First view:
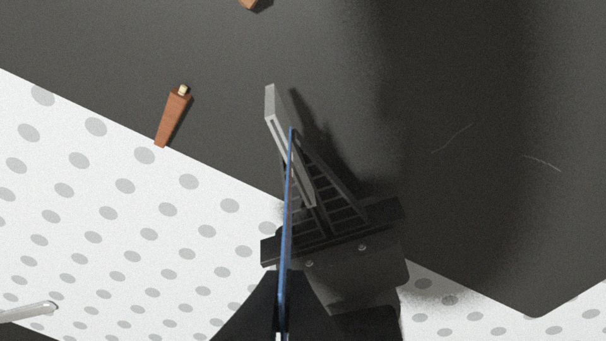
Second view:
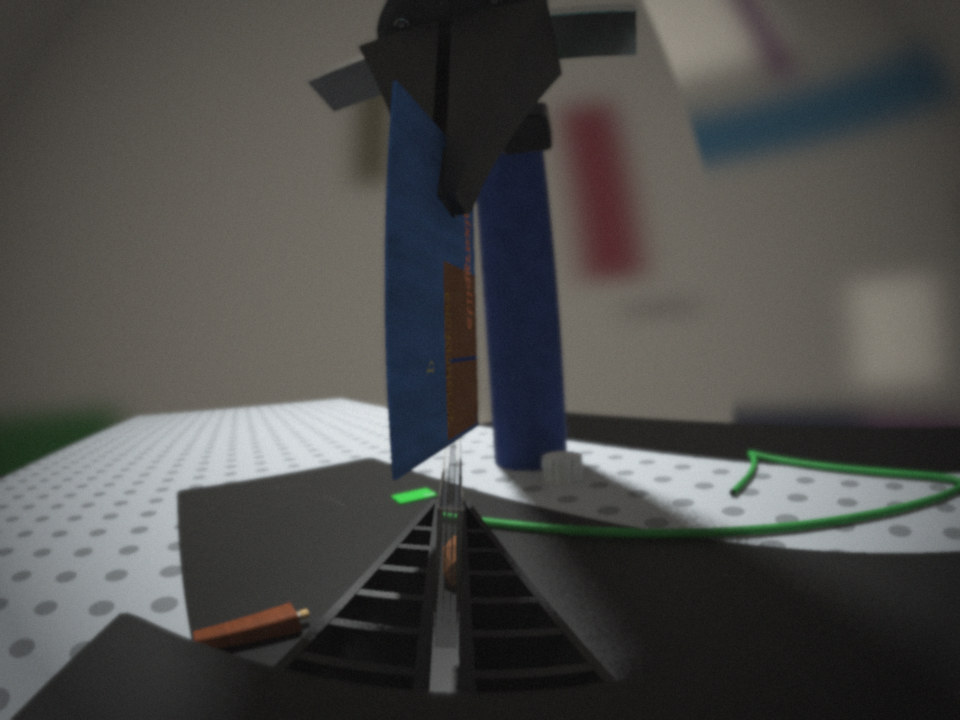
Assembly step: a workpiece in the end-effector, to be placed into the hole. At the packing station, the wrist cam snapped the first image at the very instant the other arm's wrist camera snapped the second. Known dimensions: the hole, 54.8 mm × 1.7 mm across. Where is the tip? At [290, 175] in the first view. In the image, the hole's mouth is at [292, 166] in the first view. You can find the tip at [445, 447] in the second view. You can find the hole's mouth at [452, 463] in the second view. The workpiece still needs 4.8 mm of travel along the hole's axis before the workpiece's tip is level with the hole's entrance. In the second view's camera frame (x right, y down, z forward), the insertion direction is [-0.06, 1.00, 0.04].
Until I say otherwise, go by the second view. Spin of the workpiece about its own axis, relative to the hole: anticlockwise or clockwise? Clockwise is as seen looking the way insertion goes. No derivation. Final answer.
Clockwise
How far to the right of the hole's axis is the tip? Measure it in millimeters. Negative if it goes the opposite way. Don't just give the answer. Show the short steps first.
Tip at [445, 447], hole at [452, 463]
Gap along the axis ≈ 4.8 mm
Pushed straight in, it lands at [445, 465]
Its miss has a component of 7.2 px to the left
Scale that way ≈ 3.8 px/mm
Offset = 7.2 / 3.8 = 1.9 mm
Answer: -1.9
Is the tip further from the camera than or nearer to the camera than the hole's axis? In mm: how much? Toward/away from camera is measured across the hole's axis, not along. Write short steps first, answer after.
The second view: tip at [445, 447], hole at [452, 463]
The first view: tip at [290, 175], hole at [292, 166]
Let g be the gap along the axis, d the offset away from the second view's camera, and s the offset to the right in the second view
s ≈ -1.9 mm
In the second view it looks 4.1 mm out along the axis: 0.95 g + 0.3 d = 4.1
In the first view it looks 4.4 mm out along the axis: 0.56 g - 0.79 d - 0.24 s = 4.4
Solving: g = 4.8 mm, d = -1.6 mm
Answer: 1.6 mm nearer
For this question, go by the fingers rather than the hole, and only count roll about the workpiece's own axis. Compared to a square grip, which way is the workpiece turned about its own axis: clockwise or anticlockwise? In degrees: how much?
1° clockwise
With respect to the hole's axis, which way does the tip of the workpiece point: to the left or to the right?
Right
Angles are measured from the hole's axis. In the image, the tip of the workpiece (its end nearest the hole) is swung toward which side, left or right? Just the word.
right
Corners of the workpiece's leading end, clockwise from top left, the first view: [289, 129], [291, 129], [292, 214], [290, 214]
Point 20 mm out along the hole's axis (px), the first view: [295, 191]
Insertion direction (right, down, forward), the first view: [-0.08, -0.56, 0.82]
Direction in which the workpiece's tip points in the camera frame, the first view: [0.00, -0.59, 0.81]
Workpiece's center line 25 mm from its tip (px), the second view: [442, 350]
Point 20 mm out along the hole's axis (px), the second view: [456, 389]
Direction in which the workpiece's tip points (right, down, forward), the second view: [0.02, 1.00, 0.04]
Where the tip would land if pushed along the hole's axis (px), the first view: [290, 169]
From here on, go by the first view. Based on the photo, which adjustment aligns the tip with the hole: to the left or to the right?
Right
